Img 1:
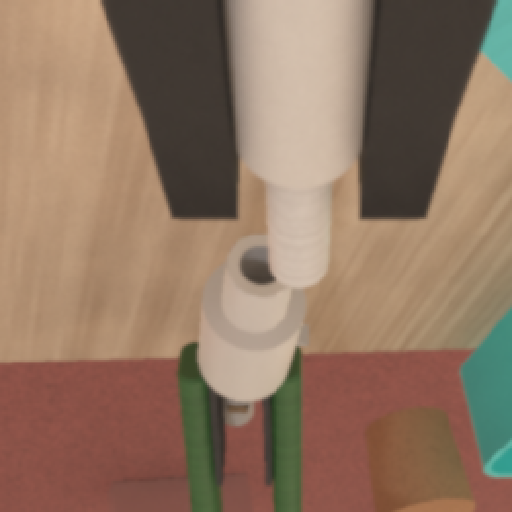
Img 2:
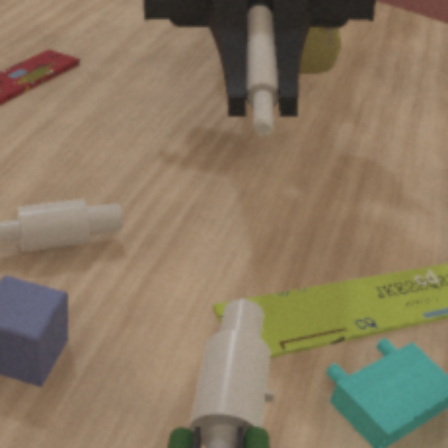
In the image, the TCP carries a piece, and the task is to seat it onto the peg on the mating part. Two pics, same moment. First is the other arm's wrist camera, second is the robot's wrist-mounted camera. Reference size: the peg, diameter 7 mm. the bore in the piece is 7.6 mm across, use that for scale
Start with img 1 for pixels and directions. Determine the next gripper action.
Tilt the piece's back end 6° right and 4° towards the camera, pivoting on its leading end. Move the piece 0.53 cm right and 3.32 cm towards the camera. Then slide it straight on.
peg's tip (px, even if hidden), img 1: [298, 266]
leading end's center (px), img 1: [261, 265]
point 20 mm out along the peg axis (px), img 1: [298, 341]
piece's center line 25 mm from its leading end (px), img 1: [251, 321]
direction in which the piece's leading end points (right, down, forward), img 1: [0.11, -0.25, -0.96]
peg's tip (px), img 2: [263, 128]
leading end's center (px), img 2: [243, 312]
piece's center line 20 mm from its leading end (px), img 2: [235, 362]
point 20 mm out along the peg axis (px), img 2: [264, 158]
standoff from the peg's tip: 5.76 cm
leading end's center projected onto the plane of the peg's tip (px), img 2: [244, 205]
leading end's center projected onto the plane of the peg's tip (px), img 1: [247, 37]

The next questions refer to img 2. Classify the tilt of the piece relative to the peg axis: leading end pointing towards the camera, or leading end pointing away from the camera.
towards

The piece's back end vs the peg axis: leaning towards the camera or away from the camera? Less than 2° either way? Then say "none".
away
